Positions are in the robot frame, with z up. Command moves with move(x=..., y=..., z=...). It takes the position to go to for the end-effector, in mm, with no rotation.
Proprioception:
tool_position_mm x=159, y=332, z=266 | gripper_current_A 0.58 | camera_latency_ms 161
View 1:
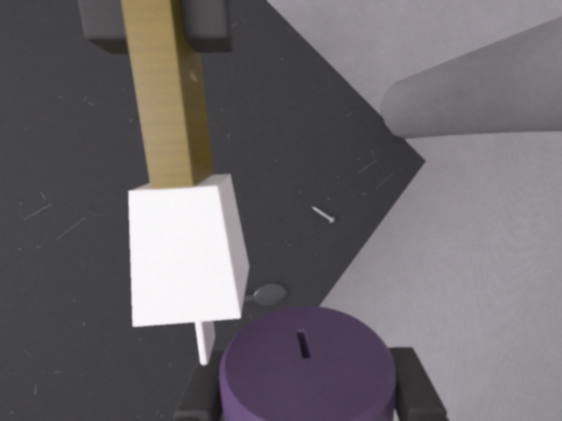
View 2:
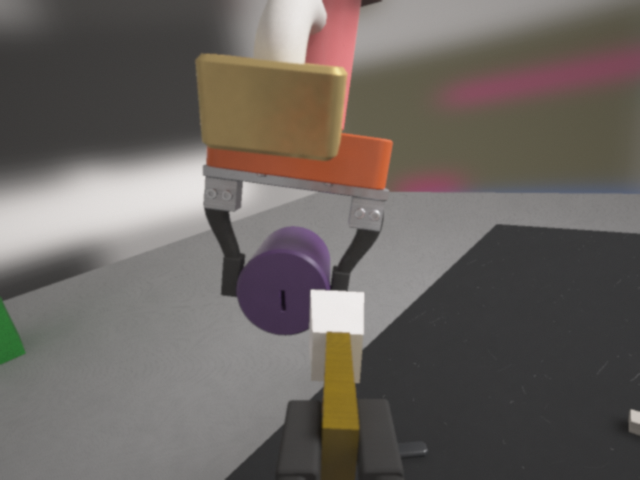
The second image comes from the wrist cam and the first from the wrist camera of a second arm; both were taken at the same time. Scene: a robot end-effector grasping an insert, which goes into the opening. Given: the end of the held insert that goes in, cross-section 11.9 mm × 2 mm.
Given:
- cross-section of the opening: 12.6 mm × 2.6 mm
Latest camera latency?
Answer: 161 ms
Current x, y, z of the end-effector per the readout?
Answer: x=159, y=332, z=266
